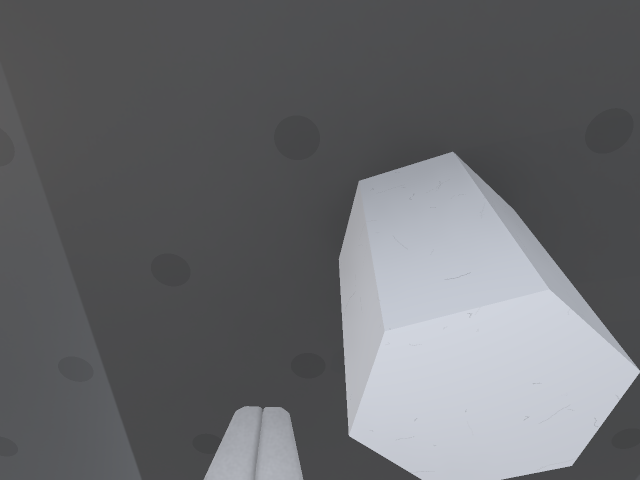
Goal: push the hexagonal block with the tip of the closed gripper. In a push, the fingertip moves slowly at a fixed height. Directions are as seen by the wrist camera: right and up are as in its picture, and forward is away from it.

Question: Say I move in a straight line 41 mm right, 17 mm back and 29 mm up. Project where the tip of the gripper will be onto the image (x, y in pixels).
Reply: (468, 295)

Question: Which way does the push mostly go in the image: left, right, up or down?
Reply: right

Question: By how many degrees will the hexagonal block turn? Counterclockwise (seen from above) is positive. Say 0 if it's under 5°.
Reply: 47
